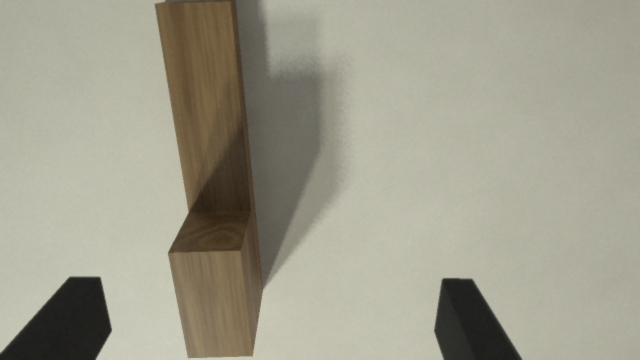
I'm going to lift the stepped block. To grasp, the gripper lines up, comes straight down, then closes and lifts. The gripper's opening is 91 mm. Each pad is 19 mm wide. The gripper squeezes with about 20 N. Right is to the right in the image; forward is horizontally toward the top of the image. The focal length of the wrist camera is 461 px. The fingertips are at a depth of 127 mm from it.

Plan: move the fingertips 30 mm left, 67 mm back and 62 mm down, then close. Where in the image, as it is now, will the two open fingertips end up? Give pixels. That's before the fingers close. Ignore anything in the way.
(122, 333) and (323, 334)

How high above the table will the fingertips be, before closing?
44 mm

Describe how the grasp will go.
It's held firmly, and lifts cleanly.

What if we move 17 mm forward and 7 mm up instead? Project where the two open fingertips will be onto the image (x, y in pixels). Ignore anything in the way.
(82, 268) and (451, 270)

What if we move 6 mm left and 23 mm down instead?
(116, 257) and (401, 259)

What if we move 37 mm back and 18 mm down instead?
(148, 357) and (413, 358)

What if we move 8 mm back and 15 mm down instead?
(131, 292) and (423, 293)

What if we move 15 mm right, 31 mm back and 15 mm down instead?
(188, 349) and (460, 350)
